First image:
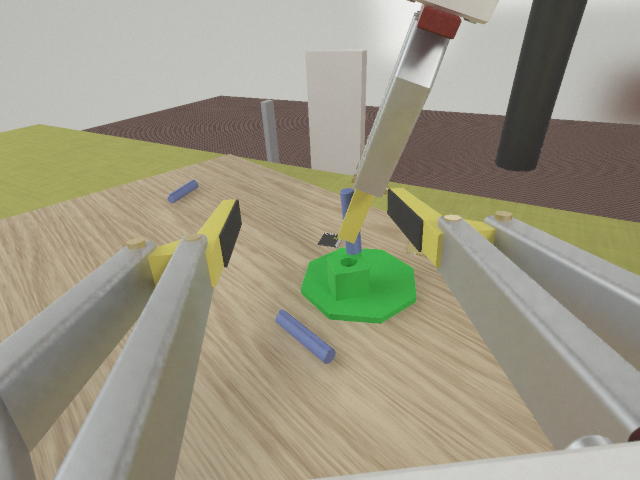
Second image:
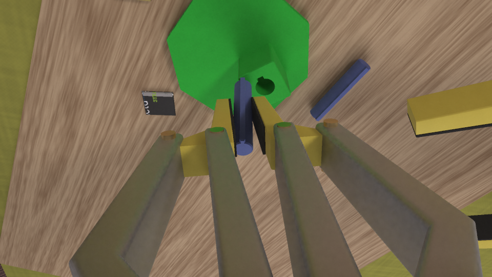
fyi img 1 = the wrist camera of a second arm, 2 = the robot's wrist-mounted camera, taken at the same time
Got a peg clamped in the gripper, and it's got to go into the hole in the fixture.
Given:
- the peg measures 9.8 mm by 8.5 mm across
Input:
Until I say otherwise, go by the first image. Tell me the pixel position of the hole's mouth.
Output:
(348, 262)

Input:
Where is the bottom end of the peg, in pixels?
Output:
(353, 251)

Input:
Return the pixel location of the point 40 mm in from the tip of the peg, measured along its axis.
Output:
(347, 193)

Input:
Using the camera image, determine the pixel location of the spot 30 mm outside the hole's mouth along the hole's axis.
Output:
(348, 218)

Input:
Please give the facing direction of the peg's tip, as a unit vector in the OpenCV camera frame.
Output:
[0.13, 0.87, 0.48]

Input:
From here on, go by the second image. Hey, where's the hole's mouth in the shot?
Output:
(265, 87)

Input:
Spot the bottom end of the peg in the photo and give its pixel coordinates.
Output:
(242, 86)

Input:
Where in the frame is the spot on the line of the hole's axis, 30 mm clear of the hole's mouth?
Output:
(269, 124)

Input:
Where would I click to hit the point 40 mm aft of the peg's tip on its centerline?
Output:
(242, 146)

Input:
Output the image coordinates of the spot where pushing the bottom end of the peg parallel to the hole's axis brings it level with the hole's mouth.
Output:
(242, 85)

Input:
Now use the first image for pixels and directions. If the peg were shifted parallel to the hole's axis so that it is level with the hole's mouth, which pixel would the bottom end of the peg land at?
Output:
(353, 252)

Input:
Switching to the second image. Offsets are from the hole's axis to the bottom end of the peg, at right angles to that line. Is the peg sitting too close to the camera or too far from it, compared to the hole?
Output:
Too close

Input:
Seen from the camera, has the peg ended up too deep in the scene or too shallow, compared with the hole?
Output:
Too shallow

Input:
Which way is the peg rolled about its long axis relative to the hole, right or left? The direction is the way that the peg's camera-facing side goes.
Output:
right

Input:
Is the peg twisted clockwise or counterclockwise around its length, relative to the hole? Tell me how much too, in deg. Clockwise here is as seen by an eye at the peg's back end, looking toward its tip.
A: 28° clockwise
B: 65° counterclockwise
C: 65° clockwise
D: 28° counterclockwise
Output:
A

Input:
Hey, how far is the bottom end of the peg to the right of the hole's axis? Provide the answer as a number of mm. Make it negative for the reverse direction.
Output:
-11

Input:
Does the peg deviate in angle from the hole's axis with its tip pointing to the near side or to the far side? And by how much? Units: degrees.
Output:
near side, 5°

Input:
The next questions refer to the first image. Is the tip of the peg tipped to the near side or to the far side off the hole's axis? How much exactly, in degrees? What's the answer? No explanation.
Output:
near side, 2°

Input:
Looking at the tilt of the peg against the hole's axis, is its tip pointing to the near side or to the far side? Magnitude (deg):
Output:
near side, 2°
